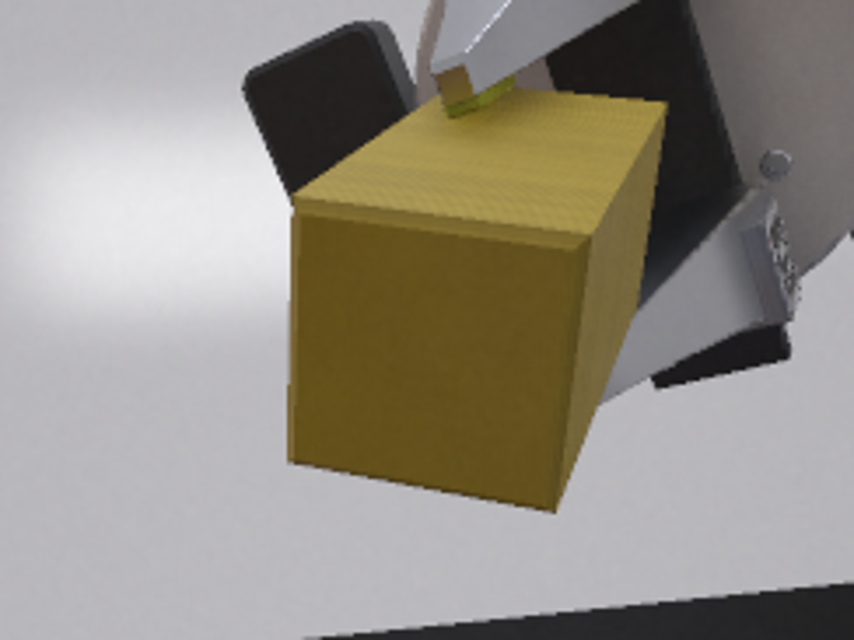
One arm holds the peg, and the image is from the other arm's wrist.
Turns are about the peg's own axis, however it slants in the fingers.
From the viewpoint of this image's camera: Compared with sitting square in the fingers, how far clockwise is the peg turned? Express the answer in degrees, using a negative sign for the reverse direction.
25
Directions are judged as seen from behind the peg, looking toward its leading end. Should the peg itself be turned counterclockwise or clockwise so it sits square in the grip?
Clockwise
